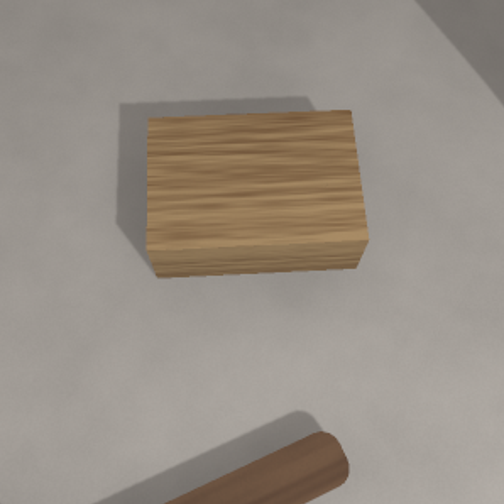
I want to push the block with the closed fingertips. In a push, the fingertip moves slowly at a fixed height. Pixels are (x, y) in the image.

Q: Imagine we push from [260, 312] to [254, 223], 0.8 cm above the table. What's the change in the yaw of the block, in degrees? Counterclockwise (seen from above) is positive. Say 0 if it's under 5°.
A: 0
